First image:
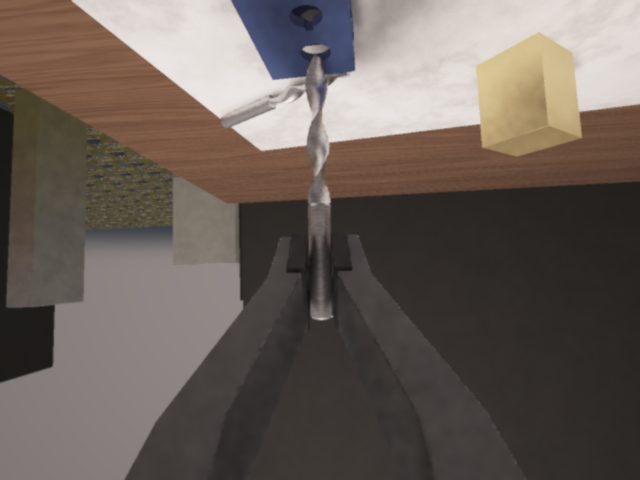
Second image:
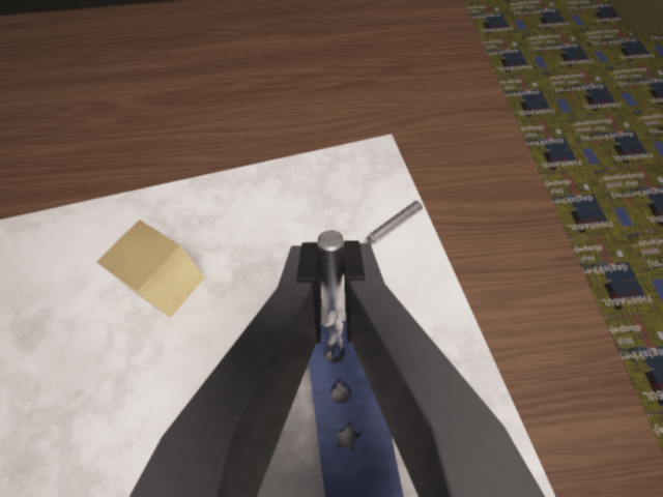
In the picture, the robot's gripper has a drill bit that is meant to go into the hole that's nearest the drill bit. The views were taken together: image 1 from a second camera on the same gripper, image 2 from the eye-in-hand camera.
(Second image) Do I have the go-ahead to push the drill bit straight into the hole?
No. Tilt the drill bit's tail end 8 degrees toward the bottom of the picture, pivoting on its leading end. Then guide it straight in.
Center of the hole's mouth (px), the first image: (315, 53)
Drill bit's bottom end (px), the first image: (316, 60)
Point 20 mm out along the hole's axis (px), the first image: (317, 103)
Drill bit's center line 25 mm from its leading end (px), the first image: (317, 125)
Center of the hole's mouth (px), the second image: (334, 352)
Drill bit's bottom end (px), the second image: (334, 351)
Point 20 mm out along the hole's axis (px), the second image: (333, 342)
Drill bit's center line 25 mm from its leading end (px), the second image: (333, 331)
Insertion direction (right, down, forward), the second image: [0.03, 0.47, 0.88]
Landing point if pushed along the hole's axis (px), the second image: (334, 352)
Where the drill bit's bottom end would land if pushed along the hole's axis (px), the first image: (315, 53)
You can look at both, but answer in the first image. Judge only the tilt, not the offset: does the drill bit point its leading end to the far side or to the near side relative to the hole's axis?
Near side
